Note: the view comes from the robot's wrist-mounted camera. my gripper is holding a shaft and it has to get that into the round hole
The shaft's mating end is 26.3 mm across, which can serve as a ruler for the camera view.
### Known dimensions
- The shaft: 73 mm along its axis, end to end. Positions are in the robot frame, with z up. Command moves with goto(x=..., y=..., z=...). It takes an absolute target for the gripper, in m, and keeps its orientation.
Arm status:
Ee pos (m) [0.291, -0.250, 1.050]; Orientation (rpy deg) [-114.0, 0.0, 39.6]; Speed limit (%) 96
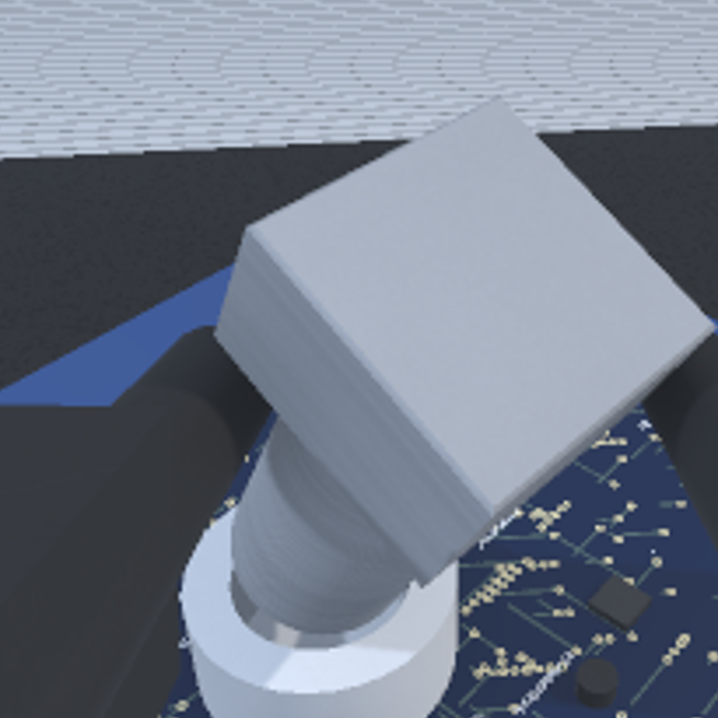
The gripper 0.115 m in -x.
goto(x=0.176, y=-0.250, z=1.050)
